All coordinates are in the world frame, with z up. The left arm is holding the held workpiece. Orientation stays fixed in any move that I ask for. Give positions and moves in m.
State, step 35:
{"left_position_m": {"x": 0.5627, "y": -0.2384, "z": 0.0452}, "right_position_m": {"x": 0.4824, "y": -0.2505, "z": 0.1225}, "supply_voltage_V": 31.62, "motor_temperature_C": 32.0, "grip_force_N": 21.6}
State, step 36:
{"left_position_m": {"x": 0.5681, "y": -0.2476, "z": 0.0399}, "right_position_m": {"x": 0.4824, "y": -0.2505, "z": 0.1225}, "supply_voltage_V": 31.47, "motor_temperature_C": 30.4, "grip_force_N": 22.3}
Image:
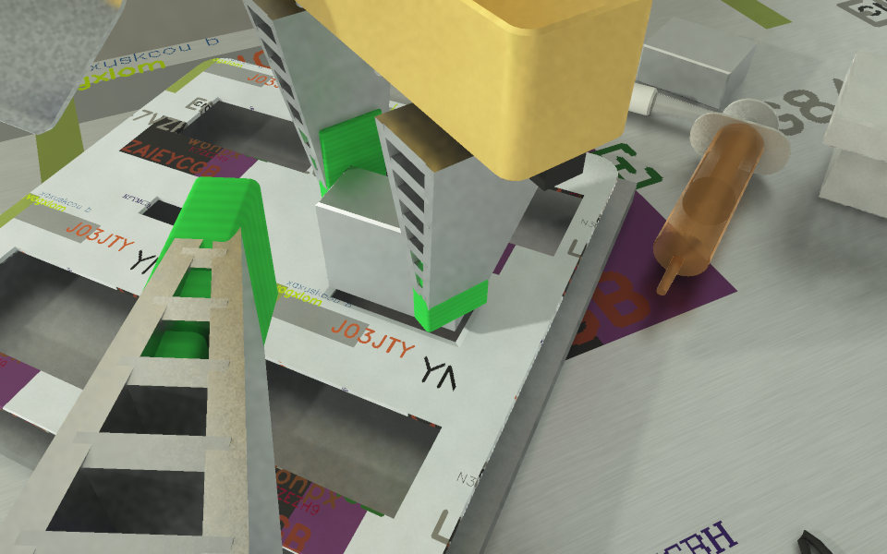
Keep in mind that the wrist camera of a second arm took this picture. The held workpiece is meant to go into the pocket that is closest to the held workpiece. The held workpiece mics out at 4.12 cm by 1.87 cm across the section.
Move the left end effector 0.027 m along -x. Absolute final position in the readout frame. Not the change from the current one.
{"x": 0.5411, "y": -0.2476, "z": 0.0399}
